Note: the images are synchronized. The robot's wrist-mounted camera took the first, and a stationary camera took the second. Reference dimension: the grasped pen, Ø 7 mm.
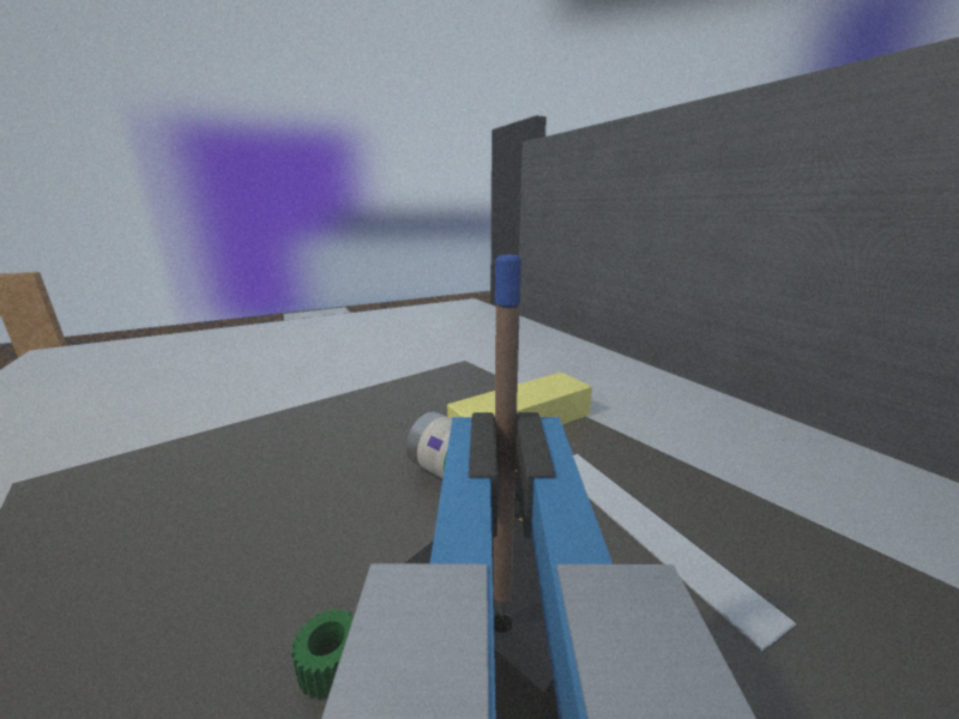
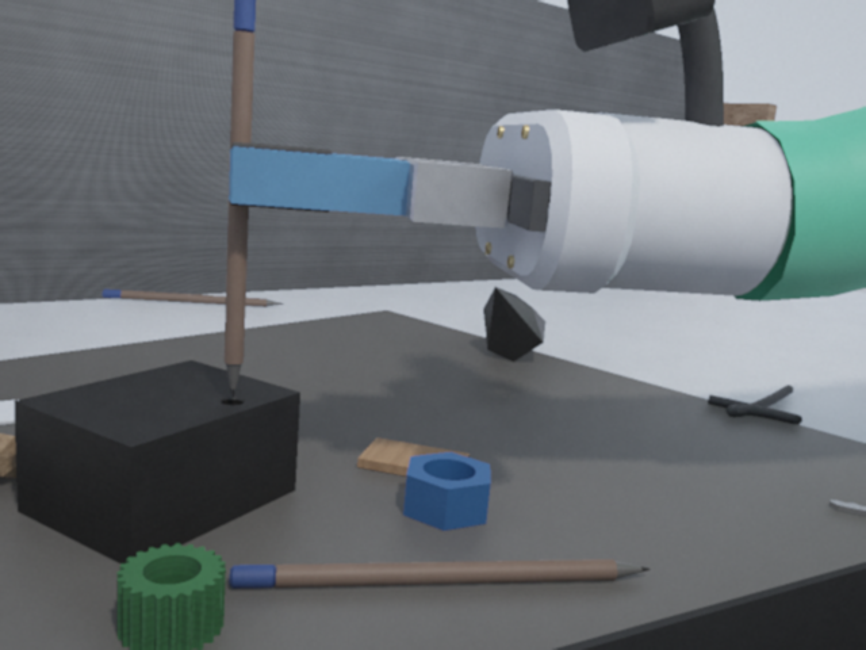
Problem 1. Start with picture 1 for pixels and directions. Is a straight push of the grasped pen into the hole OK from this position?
Yes. It's lined up and straight, so guide it straight in.
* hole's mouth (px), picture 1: [502, 622]
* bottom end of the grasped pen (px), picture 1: [502, 619]
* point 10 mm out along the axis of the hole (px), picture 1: [502, 603]
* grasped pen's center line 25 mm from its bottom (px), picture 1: [503, 571]
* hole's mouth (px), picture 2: [232, 401]
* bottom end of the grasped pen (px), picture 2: [232, 397]
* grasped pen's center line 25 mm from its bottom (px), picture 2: [234, 331]
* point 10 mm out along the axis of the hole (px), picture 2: [233, 375]
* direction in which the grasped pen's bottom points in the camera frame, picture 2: [-0.09, 0.97, 0.23]
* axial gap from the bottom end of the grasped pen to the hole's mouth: 1.6 mm
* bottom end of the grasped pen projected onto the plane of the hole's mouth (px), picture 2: [232, 401]
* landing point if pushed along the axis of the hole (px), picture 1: [502, 622]
